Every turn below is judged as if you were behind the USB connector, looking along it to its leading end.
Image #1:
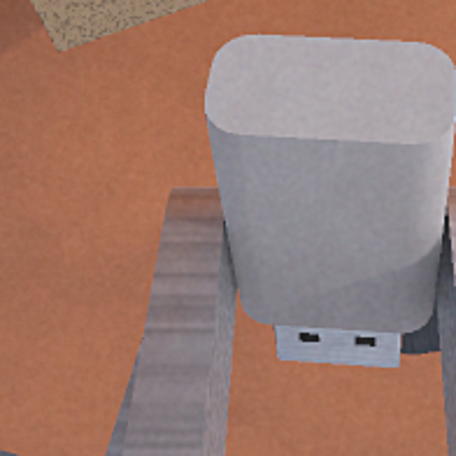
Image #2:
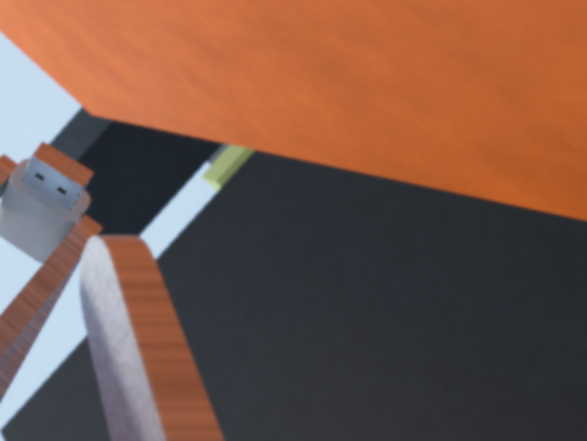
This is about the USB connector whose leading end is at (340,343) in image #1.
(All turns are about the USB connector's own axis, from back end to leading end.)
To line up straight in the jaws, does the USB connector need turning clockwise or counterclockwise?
counterclockwise
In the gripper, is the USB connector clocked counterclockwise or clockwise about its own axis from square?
clockwise
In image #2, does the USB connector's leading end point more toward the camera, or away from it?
toward
